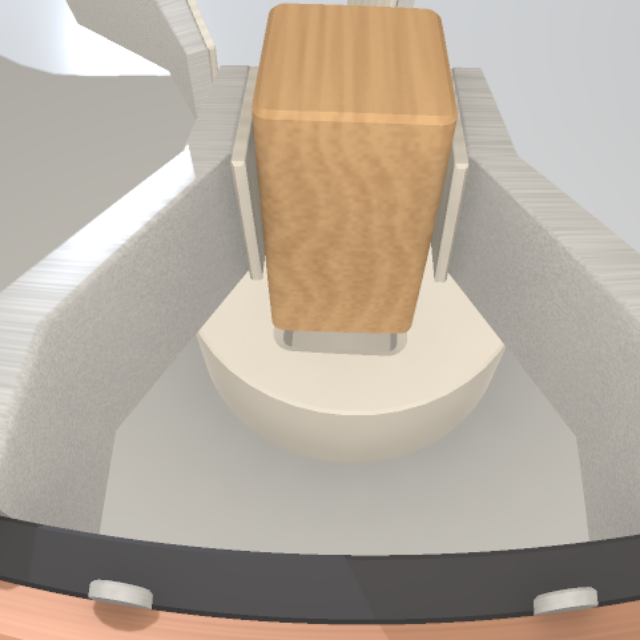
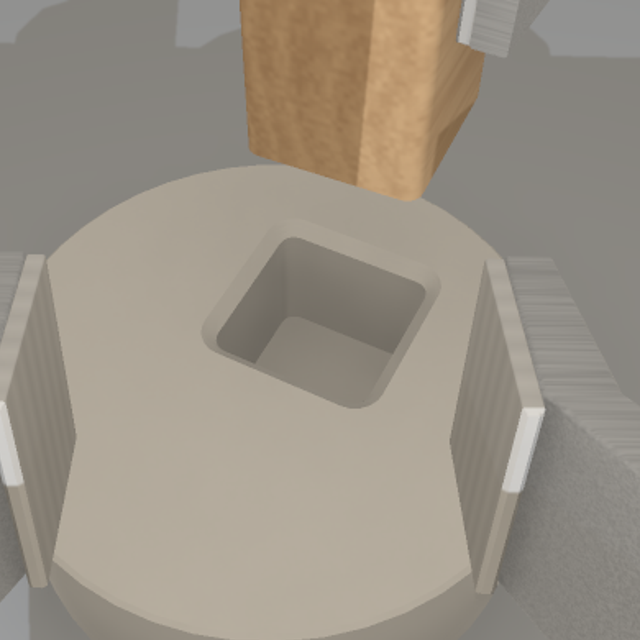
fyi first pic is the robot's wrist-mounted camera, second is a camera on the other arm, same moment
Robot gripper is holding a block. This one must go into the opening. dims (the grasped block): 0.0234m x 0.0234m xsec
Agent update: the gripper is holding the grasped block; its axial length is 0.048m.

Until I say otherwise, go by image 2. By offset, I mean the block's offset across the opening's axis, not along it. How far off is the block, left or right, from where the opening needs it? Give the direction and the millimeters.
4.6 mm right
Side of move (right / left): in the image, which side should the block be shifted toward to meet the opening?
Left
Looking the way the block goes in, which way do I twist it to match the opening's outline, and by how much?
Clockwise, 2°
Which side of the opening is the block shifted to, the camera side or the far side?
The far side, 10.9 mm.
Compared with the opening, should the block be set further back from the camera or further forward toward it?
Further forward
